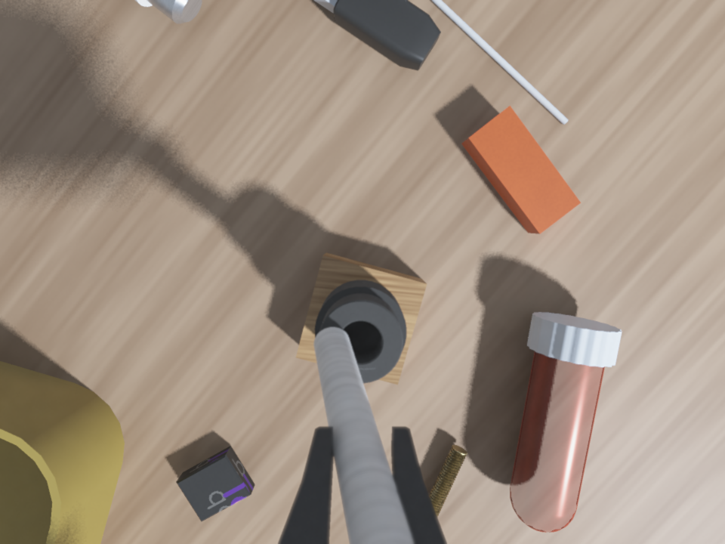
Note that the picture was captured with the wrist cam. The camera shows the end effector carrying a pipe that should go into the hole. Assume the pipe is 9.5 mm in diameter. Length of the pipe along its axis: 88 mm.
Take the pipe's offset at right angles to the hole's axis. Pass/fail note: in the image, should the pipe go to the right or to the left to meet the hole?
To the right

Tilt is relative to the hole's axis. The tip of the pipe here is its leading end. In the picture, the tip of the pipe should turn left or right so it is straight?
right

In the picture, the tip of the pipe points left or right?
left

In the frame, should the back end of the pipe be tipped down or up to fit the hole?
up

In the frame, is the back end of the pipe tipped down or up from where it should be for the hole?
down

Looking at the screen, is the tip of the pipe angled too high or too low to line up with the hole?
Too high
